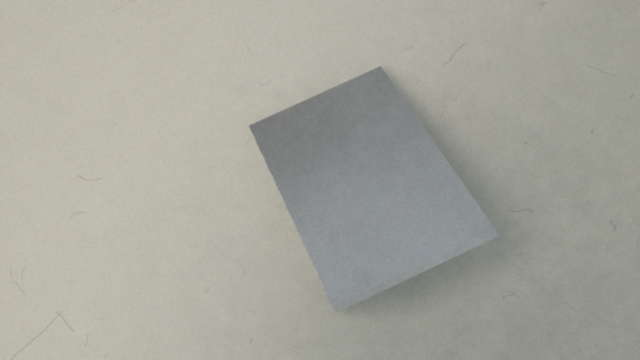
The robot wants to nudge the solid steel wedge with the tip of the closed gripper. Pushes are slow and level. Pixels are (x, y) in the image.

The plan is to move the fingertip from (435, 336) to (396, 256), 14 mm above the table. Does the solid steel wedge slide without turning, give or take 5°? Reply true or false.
true
